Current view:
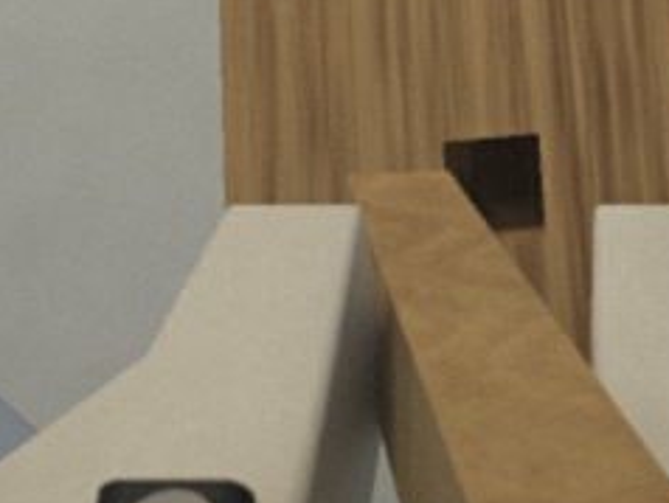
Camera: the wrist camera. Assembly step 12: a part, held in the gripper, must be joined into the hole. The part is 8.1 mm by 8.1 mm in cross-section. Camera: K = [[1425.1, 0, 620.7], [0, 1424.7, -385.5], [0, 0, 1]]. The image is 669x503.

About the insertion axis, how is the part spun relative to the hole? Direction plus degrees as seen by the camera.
CW 5°
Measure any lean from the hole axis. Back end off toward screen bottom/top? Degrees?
Toward screen bottom, 3°
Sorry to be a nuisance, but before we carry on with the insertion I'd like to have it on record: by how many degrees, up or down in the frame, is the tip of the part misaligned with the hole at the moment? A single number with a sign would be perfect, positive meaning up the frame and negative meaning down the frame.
+3°
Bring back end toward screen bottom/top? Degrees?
Toward screen top, 3°
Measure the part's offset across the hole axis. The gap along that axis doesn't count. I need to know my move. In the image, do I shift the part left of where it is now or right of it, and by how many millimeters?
Right of it, 7 mm
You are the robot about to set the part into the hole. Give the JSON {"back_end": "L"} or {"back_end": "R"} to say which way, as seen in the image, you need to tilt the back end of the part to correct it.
{"back_end": "L"}
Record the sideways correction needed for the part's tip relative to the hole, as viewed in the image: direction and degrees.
Right, 15°
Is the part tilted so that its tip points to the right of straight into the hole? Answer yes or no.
no
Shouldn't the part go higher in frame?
Yes
